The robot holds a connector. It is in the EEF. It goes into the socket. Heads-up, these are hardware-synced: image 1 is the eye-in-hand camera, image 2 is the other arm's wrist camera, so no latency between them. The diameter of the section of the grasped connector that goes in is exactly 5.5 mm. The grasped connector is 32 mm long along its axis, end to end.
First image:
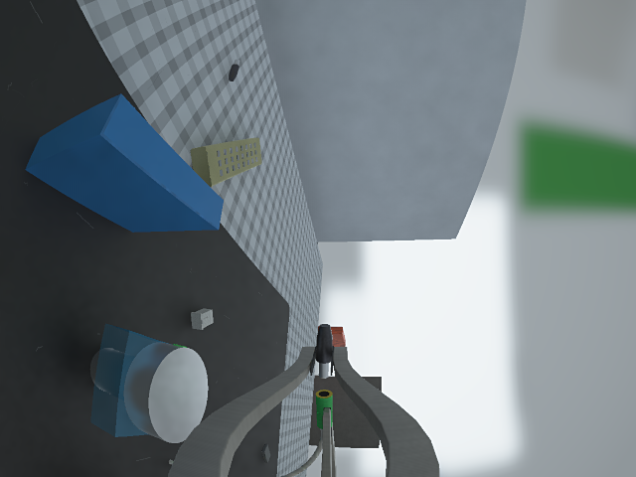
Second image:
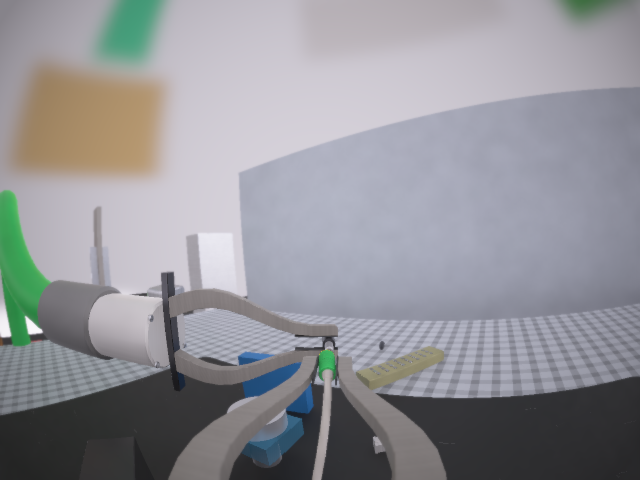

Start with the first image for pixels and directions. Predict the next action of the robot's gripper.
Swing the connector's tail end 2 deg left, pivoting on its tip. Shift the connector 1.9 mm closer to the camera. Then slide it straight in.
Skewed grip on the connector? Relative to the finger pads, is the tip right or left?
Left
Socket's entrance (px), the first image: (324, 393)
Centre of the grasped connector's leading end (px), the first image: (323, 377)
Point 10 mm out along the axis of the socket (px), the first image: (323, 379)
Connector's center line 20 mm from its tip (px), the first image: (324, 345)
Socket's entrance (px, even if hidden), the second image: (326, 357)
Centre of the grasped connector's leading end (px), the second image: (329, 351)
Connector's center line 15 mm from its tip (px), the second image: (328, 342)
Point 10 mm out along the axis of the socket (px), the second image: (326, 351)
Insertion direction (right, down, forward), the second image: [0.01, -0.05, -1.00]
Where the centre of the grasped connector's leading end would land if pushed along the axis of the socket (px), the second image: (329, 357)
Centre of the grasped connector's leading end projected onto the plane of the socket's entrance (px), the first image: (323, 392)
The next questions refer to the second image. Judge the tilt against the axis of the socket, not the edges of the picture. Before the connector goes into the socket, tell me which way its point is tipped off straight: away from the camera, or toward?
Away
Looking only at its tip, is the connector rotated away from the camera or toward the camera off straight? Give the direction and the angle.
Away from the camera, 2°
